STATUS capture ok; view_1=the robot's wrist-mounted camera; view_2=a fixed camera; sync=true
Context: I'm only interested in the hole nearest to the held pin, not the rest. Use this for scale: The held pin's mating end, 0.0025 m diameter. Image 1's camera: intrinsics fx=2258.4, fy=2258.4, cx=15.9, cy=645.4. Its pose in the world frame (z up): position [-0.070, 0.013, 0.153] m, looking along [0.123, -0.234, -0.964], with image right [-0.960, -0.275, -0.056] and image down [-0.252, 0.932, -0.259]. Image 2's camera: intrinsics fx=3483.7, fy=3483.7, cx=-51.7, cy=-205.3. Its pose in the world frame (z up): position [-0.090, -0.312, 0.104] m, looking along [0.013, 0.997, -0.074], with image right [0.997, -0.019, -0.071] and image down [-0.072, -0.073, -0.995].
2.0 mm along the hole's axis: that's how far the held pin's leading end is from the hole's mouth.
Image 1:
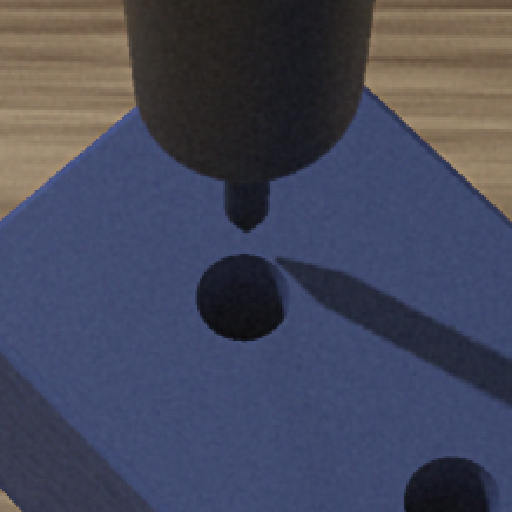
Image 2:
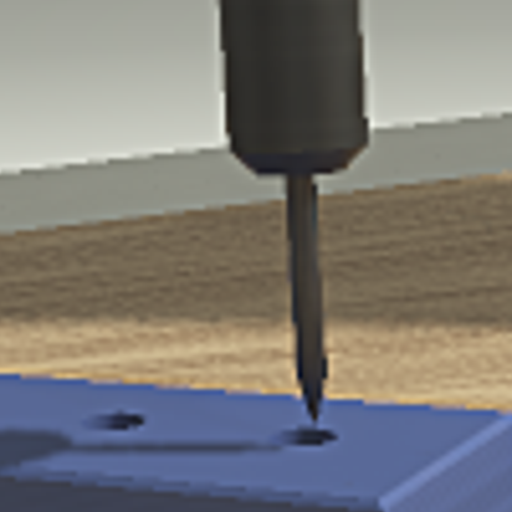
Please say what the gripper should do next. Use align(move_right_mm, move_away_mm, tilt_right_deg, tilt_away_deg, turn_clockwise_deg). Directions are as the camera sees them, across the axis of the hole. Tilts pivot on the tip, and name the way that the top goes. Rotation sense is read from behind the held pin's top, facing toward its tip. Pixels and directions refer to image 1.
align(0.2, -3.3, 2, 5, 0)
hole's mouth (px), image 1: [243, 297]
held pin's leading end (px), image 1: [246, 230]
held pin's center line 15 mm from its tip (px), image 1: [247, 127]
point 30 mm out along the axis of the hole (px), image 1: [270, 26]
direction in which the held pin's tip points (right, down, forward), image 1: [0.10, 0.17, 0.98]
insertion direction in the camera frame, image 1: [0.06, 0.26, 0.96]
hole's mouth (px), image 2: [302, 437]
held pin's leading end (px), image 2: [314, 421]
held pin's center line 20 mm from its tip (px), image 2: [299, 167]
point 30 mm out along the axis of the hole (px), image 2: [278, 64]
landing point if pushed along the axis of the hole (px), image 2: [316, 447]
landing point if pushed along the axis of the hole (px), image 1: [245, 245]
